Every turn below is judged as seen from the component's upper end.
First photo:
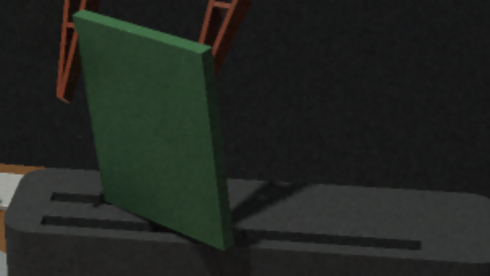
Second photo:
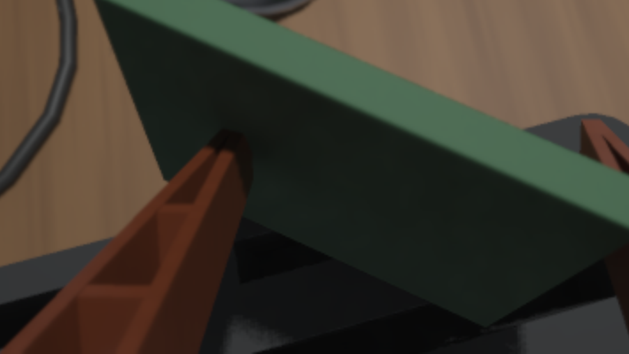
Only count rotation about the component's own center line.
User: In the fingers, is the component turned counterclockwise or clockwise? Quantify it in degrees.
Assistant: Clockwise, 22°
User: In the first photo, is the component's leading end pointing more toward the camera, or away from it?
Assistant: Away
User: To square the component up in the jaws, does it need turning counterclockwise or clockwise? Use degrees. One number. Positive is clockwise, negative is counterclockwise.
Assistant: -22
